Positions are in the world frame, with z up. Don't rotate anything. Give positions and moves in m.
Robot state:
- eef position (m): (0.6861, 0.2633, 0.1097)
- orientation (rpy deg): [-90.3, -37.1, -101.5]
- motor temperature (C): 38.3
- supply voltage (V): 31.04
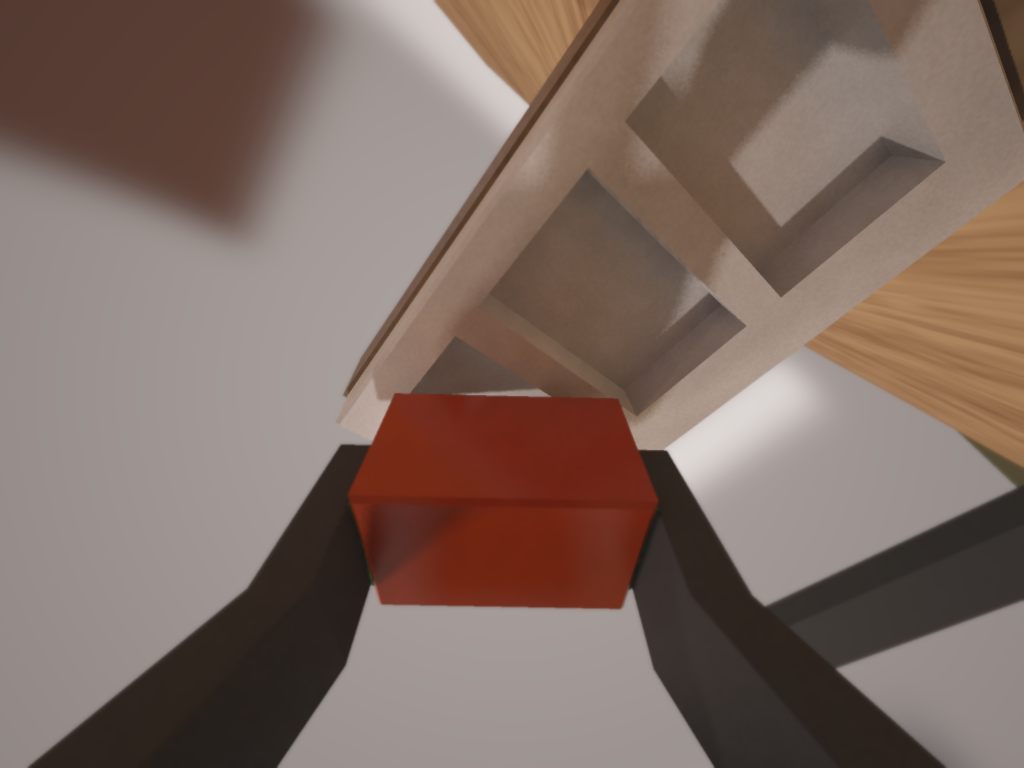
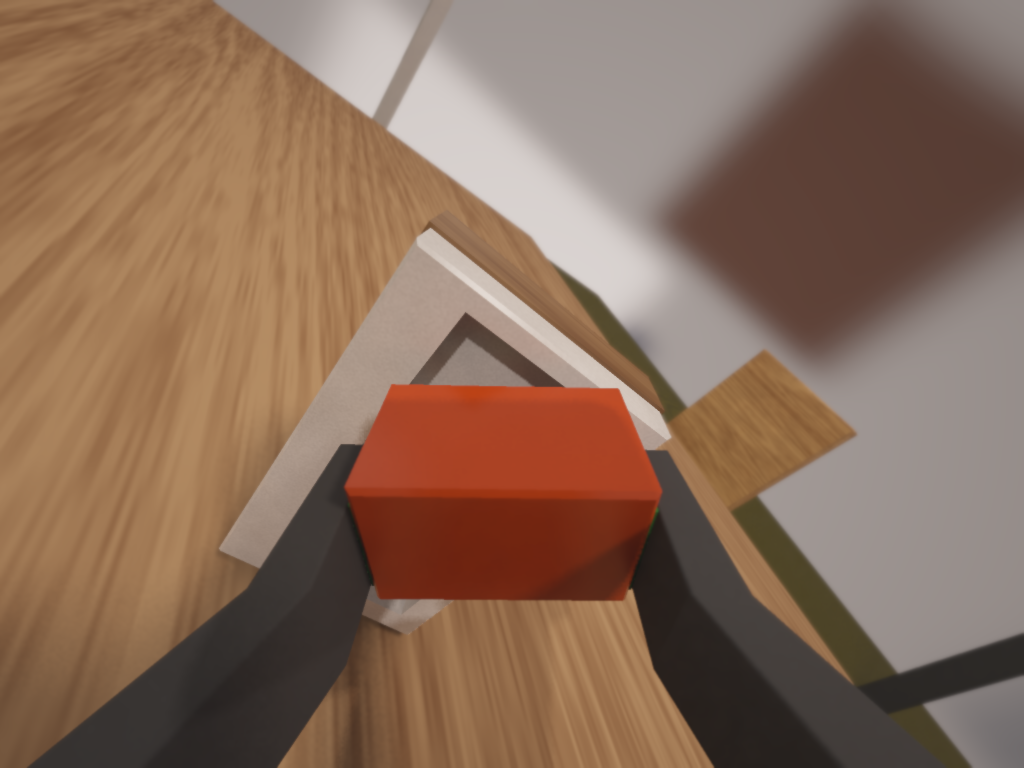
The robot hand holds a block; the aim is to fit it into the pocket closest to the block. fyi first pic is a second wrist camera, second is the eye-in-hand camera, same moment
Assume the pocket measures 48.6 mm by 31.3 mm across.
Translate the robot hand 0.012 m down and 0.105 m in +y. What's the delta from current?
(0.0000, 0.1050, -0.0120)
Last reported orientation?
[-90.3, -37.1, -101.5]
